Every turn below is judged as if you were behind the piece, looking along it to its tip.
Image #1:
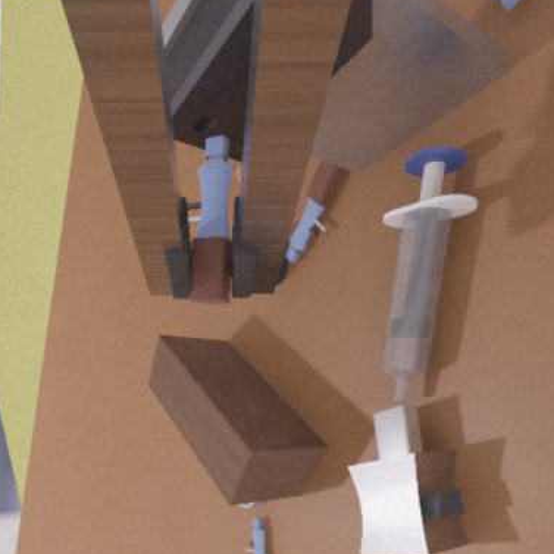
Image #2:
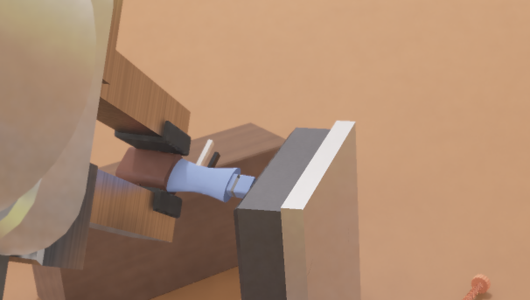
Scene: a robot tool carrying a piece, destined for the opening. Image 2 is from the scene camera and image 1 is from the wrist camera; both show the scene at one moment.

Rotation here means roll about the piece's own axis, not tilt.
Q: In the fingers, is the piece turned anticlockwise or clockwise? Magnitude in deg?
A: Anticlockwise, 27°
